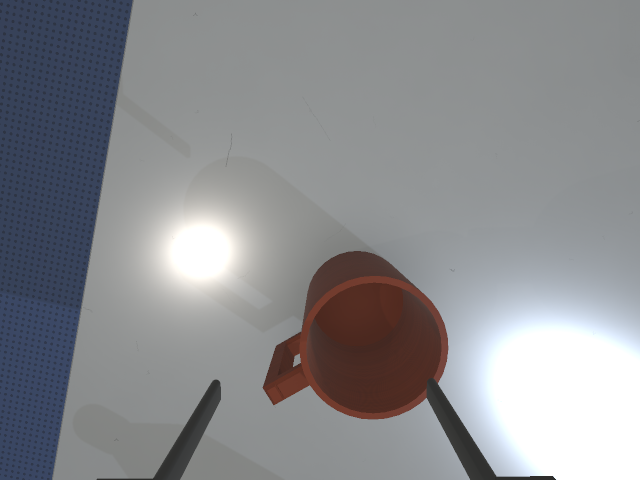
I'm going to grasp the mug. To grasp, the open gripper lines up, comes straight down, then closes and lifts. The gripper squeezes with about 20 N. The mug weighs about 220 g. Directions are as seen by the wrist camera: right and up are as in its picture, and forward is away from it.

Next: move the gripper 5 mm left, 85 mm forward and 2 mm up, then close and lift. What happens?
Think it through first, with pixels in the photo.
Open fingertips: (248, 331) and (377, 330)
Their height above the table: 61 mm
Way in: clear.
The fingers overlap it by 35 mm from their tips.
Width at the pads: 2 mm
Once gripped, the pads press on it head-on.
Weight: about 220 g
Center of mass: (354, 321), 31 mm horizontally from the middle of where it's gripped
The pads can hold that.
Answer: It's held firmly, and lifts cleanly.

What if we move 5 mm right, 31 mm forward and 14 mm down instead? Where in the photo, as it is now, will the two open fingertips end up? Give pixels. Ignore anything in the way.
(248, 394) and (417, 392)

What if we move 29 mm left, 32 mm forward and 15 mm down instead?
(176, 394) and (344, 393)
